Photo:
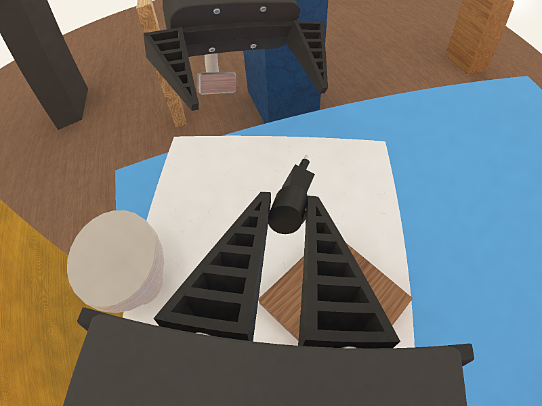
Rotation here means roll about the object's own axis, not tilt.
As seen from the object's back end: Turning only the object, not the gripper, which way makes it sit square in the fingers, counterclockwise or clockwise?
Counterclockwise
